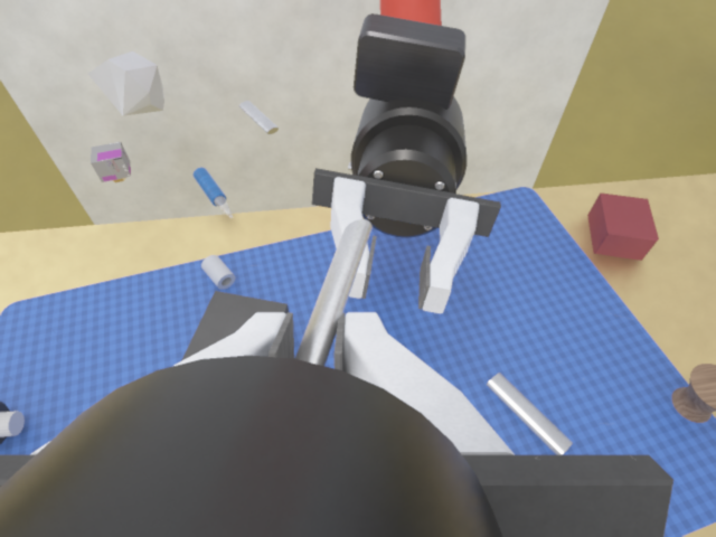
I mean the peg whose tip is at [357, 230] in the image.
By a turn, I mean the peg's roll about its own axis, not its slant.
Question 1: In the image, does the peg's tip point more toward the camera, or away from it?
away

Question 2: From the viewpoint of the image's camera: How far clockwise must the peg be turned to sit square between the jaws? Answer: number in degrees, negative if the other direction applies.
-29

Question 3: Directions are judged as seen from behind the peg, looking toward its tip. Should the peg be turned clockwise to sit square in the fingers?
no

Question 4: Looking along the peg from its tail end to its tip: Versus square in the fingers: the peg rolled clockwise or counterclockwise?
clockwise
